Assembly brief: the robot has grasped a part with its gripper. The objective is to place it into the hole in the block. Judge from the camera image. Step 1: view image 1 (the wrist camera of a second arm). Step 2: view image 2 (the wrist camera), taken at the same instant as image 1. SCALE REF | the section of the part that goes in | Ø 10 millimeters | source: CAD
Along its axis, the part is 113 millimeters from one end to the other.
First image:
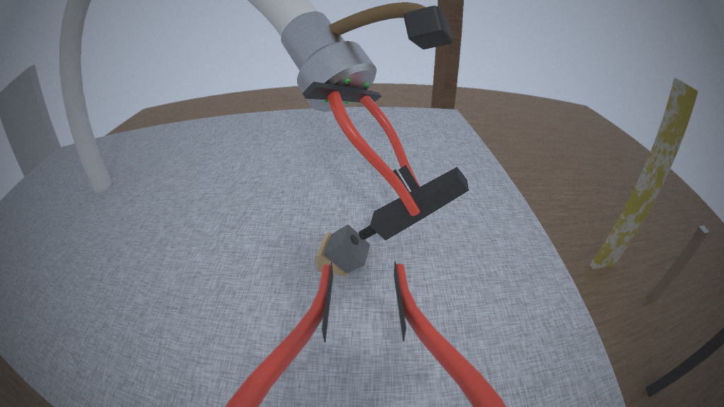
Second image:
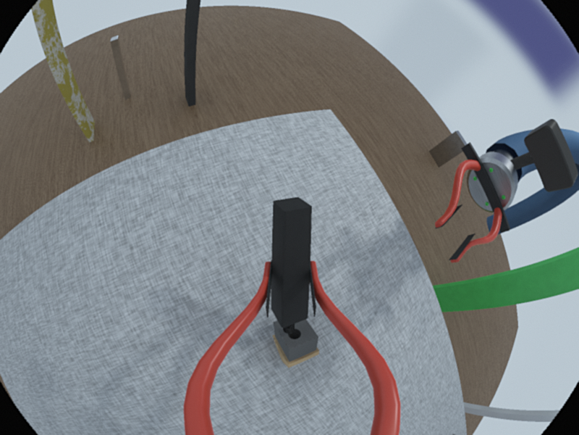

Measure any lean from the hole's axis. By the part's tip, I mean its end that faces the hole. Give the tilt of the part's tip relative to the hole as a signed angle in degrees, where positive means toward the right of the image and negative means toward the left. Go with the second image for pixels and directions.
-2°
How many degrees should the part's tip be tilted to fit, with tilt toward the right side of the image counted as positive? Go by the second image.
2°
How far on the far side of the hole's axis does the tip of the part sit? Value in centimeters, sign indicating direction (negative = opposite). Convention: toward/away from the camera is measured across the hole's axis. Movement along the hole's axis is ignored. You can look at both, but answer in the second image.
0.0
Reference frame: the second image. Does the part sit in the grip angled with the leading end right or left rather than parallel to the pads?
Left
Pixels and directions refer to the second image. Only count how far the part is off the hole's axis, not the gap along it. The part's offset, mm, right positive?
-5 mm
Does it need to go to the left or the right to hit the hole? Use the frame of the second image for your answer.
right
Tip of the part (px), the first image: (362, 235)
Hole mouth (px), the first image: (354, 239)
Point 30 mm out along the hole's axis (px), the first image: (377, 226)
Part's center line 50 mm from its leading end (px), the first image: (402, 213)
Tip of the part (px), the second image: (288, 329)
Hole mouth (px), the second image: (294, 333)
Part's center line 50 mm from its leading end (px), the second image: (289, 289)
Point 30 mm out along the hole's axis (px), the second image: (294, 313)
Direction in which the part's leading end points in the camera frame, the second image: [-0.02, 0.90, 0.43]
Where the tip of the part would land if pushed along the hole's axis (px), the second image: (288, 333)
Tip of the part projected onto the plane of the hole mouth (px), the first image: (357, 238)
